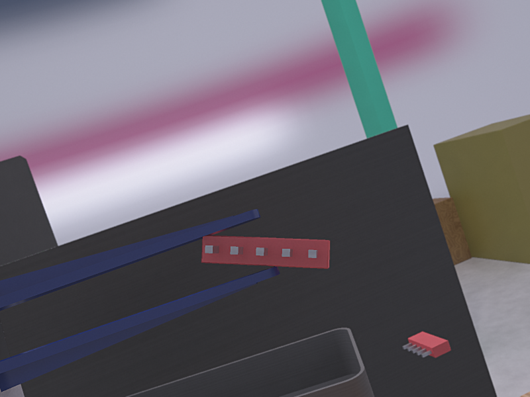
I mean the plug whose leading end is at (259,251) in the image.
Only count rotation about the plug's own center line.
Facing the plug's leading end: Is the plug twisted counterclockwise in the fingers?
no
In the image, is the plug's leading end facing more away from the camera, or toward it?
toward
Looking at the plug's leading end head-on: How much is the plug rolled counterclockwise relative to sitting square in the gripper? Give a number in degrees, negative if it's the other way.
-21
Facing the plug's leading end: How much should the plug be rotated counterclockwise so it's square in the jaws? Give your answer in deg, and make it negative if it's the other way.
21
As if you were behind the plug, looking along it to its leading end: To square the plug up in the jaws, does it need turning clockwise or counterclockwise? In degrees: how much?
clockwise, 21°
